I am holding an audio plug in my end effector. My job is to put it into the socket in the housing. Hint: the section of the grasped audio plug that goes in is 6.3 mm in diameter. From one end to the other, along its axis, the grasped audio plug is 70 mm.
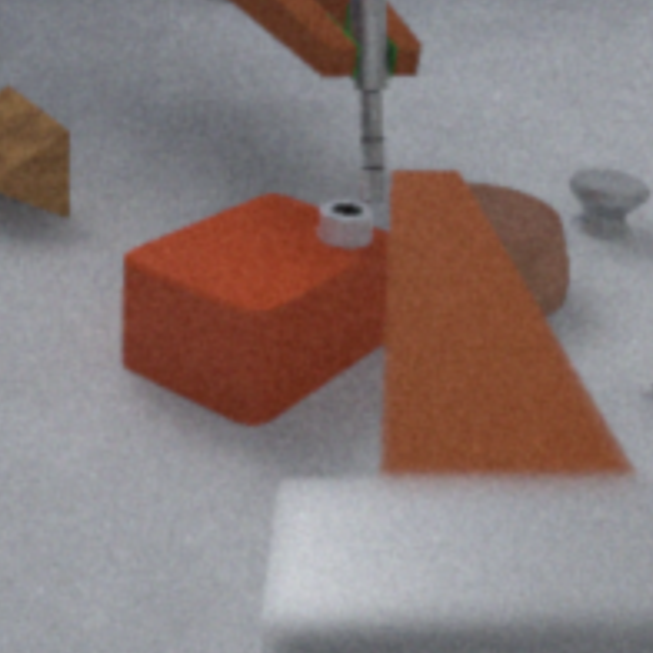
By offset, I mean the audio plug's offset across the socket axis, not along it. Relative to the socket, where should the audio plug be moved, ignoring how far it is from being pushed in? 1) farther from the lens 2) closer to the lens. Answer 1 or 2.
1

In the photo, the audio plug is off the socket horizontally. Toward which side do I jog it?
The left side

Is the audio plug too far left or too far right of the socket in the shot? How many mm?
Right, 7 mm

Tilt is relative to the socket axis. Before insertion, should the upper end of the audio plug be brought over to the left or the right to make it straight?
right

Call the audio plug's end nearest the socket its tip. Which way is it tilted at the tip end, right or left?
right

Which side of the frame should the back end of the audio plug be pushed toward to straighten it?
Right

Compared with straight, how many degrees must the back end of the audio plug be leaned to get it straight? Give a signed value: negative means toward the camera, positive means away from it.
-16.6°

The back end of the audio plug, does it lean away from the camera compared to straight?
Yes

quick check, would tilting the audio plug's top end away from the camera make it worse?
yes
